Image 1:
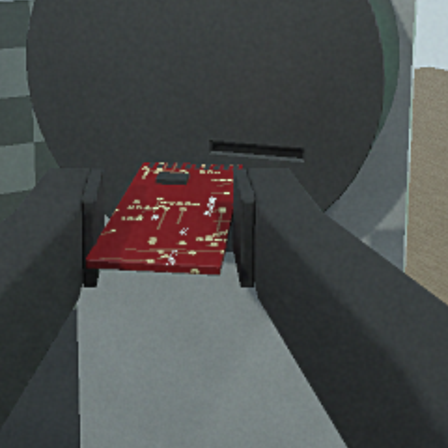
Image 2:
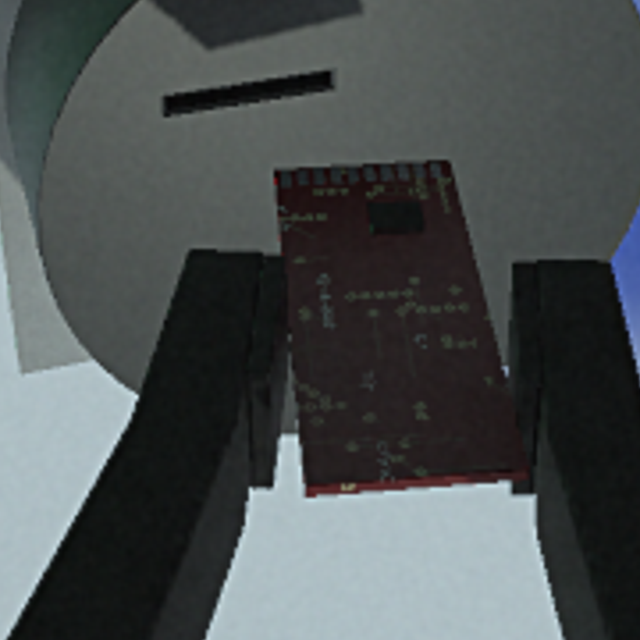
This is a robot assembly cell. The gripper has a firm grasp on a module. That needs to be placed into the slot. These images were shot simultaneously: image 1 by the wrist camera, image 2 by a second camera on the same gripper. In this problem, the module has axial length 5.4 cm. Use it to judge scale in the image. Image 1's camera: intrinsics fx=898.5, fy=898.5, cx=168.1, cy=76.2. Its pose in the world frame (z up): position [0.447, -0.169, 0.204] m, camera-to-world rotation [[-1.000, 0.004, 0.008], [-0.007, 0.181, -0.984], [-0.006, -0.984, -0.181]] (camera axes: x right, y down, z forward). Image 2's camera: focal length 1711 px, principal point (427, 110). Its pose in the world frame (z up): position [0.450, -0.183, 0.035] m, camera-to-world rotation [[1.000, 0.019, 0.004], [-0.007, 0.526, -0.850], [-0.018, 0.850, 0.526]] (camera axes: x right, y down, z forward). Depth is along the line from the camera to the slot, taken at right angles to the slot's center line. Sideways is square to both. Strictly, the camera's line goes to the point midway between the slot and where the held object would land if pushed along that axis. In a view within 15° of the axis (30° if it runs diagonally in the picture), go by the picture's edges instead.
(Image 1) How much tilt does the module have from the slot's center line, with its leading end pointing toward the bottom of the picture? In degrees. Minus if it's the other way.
-1
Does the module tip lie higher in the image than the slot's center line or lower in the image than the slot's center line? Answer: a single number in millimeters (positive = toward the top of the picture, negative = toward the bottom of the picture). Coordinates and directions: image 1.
0.7
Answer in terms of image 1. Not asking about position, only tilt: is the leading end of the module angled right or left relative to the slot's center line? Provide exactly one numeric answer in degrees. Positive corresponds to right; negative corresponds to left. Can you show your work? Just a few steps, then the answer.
Leading end at (192, 167)
50 mm back along its center line: (156, 256)
If it were straight, that would be at (96, 248)
The difference has a component of 58.4 px right
At about 5.75 px/mm, that's 58.4 / 5.75 = 10.2 mm
Its back end leans asin(10.2 / 50) = 12° that way, so its leading end points left
Answer: -12
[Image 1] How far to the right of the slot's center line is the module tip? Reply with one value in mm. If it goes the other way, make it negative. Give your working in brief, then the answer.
Leading end at (192, 167), slot at (255, 151)
Gap along the axis ≈ 20.1 mm
Pushed straight in, it lands at (219, 144)
Its miss has a component of 36.4 px left
Scale that way ≈ 4.14 px/mm
Offset = 36.4 / 4.14 = 8.8 mm
Answer: -8.8
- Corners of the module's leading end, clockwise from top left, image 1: (143, 161), (242, 165), (242, 172), (144, 168)
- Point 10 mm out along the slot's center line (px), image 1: (244, 162)
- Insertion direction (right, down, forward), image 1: [0.34, -0.17, 0.92]
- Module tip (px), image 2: (362, 169)
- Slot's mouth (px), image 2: (250, 92)
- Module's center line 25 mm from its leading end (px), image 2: (384, 294)
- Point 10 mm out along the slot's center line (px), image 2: (270, 132)
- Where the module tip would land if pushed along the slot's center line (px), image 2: (316, 87)
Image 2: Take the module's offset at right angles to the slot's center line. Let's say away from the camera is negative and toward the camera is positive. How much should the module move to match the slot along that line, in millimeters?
+4.0 mm
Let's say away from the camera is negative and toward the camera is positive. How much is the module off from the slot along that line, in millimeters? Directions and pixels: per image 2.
-4.0 mm
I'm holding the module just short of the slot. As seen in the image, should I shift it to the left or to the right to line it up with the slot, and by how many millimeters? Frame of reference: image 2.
To the left, 7.8 mm
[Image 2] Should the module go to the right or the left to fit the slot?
It should go to the left.
